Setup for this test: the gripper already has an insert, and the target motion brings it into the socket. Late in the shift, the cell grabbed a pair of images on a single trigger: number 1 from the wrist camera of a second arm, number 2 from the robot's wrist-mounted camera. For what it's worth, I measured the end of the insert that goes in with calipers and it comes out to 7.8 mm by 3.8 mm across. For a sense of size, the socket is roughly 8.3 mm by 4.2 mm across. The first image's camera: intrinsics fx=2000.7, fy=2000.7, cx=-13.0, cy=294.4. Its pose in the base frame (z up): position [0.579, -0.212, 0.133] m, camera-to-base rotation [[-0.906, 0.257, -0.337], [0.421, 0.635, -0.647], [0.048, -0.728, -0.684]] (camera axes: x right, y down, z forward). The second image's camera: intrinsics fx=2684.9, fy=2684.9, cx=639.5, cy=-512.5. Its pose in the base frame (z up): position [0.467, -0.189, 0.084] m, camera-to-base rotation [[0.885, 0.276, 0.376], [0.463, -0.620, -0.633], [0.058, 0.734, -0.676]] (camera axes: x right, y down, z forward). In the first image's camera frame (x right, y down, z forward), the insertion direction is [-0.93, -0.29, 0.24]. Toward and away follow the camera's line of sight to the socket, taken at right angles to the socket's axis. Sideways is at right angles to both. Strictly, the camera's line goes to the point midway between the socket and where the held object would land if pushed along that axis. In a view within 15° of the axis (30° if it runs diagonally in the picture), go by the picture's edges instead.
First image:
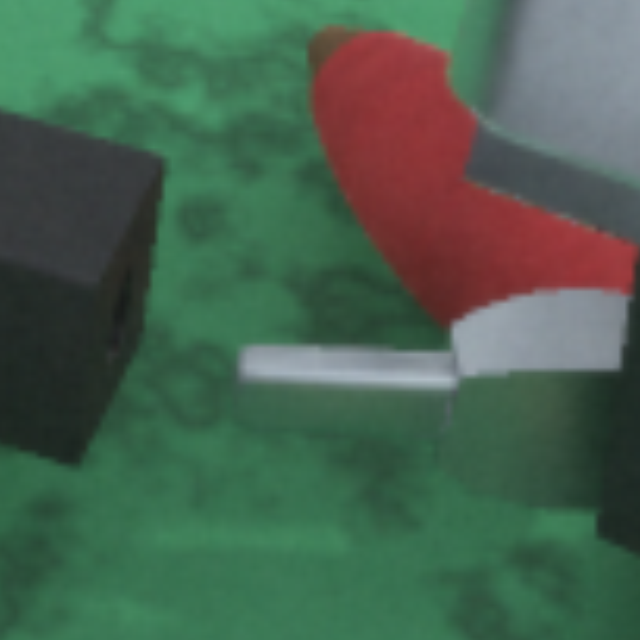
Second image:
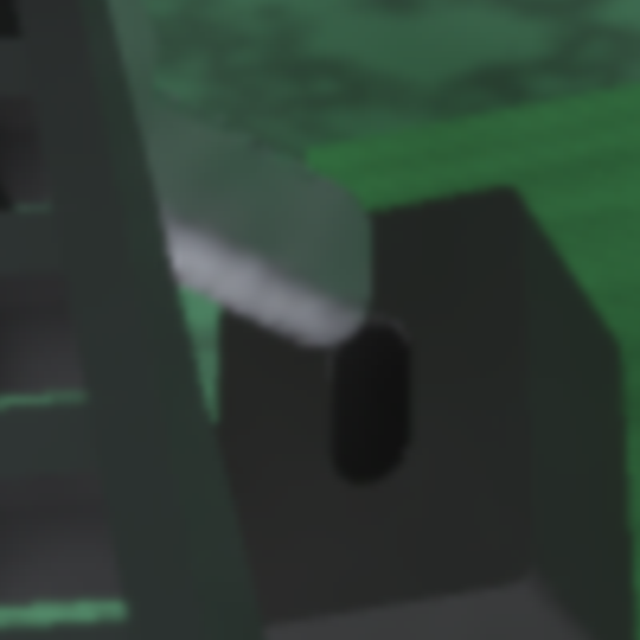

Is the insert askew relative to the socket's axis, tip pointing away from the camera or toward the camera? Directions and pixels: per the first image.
Toward
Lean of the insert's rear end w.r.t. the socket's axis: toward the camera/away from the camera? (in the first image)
Away
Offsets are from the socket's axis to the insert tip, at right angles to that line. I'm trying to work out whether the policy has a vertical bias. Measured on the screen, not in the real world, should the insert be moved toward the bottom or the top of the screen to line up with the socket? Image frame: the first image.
Top
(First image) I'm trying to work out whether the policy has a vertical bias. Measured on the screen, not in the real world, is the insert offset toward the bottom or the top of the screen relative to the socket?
Bottom
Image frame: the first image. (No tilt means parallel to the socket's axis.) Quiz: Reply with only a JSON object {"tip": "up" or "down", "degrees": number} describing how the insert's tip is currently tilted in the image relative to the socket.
{"tip": "down", "degrees": 15}
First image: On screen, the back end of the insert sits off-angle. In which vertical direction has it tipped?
Up
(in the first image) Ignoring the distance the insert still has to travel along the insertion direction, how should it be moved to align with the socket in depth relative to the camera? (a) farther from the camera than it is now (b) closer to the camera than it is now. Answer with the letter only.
a
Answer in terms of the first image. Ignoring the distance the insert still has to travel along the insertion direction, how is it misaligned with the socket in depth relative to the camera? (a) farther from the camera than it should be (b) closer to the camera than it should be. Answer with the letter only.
b
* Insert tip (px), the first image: (236, 387)
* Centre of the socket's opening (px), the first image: (121, 313)
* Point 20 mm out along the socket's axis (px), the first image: (371, 390)
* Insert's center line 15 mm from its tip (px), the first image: (431, 395)
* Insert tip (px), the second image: (344, 273)
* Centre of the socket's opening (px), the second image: (369, 399)
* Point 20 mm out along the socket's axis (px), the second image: (215, 221)
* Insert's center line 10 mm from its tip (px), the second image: (197, 199)
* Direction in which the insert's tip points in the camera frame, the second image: [0.60, 0.52, 0.61]
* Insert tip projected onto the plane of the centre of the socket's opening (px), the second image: (415, 362)
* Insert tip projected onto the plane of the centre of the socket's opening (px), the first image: (109, 347)
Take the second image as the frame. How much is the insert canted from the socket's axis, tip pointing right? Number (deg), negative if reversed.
17
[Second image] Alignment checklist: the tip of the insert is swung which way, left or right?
right
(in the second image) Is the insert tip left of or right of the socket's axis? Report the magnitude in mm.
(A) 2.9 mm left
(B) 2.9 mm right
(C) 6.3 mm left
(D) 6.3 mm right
B
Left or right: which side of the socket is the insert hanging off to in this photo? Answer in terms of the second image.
right
